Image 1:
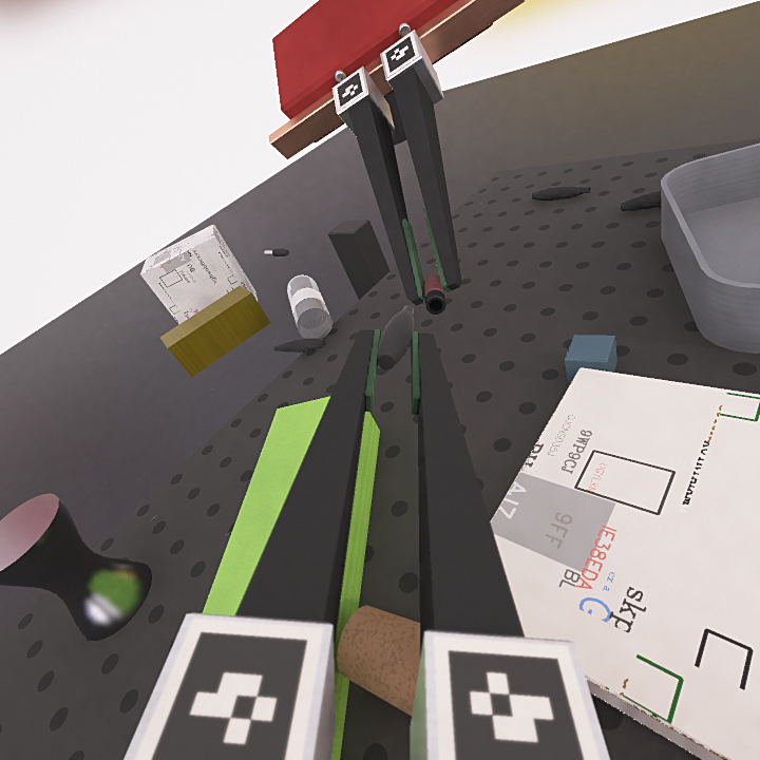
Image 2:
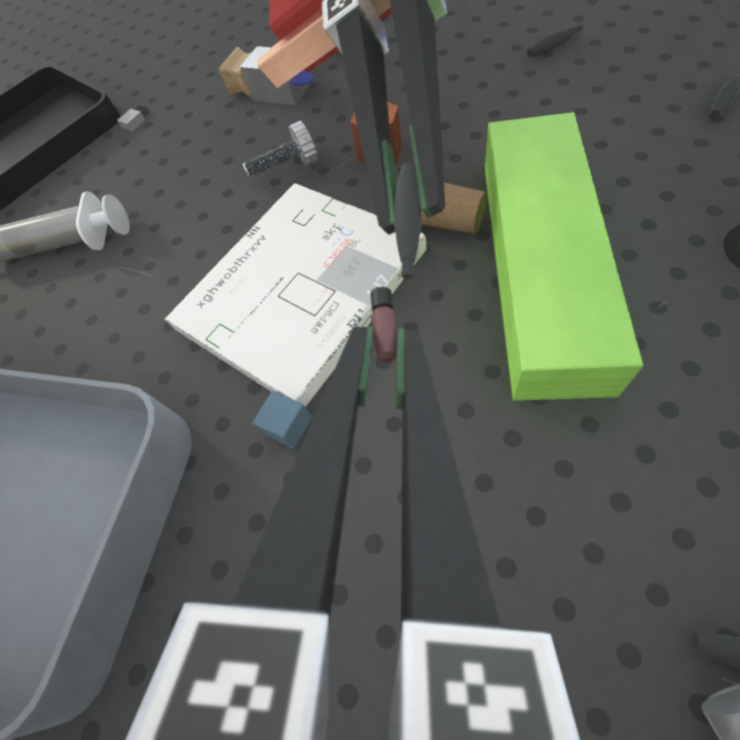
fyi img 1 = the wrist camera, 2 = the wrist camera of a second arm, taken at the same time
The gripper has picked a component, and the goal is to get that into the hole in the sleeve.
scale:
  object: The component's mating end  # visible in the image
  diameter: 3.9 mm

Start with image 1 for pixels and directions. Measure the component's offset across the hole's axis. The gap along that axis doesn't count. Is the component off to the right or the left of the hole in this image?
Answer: The left
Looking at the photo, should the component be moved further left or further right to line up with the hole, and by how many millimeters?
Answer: Further right, 9.5 mm
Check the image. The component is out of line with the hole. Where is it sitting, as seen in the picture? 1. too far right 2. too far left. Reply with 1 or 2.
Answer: 2
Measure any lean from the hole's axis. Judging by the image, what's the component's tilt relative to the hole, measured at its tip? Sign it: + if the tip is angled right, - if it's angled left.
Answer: 8°
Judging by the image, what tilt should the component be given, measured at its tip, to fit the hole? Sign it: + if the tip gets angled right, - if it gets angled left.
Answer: -8°
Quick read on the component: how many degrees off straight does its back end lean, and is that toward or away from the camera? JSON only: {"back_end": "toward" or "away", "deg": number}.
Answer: {"back_end": "toward", "deg": 3}
